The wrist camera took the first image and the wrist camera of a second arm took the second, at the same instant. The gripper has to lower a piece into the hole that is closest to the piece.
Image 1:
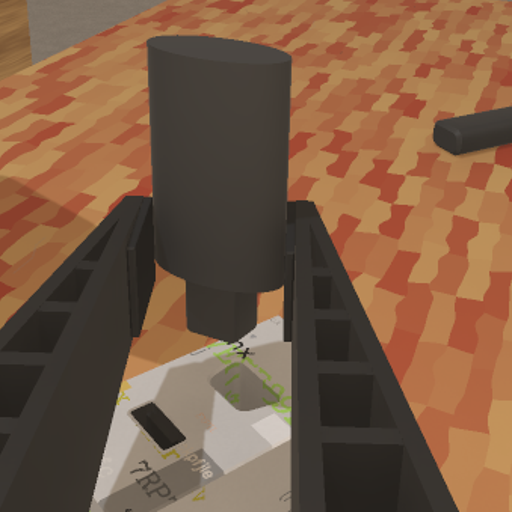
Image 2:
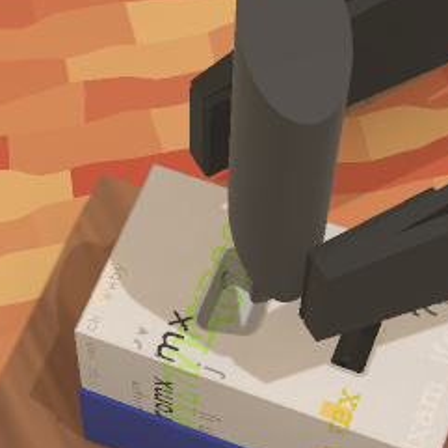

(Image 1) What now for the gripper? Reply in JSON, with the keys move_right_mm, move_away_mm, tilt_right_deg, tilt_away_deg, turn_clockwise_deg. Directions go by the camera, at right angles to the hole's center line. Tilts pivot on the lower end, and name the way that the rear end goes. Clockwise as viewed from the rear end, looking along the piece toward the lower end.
{"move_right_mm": 4.9, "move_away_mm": 1.5, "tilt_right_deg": 1, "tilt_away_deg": -1, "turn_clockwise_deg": 28}
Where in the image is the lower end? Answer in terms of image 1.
(218, 327)
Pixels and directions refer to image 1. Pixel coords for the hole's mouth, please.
(242, 385)
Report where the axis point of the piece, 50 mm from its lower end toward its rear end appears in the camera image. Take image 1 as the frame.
(217, 82)
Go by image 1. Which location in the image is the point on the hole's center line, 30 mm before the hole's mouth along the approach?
(245, 258)
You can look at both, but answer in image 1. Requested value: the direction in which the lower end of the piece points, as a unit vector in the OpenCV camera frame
[-0.03, 0.92, 0.39]
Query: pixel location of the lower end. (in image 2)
(270, 262)
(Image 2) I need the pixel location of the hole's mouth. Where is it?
(238, 291)
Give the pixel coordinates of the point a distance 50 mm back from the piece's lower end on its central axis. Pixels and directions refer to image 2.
(290, 56)
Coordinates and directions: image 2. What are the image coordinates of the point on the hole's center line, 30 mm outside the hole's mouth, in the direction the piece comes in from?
(246, 188)
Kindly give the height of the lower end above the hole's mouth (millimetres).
15.3 mm
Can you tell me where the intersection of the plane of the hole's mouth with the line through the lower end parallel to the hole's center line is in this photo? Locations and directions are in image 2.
(264, 310)
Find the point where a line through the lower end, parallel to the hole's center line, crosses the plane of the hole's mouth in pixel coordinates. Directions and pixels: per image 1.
(218, 390)
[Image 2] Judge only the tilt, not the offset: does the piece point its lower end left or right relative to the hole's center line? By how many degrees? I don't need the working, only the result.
0 deg
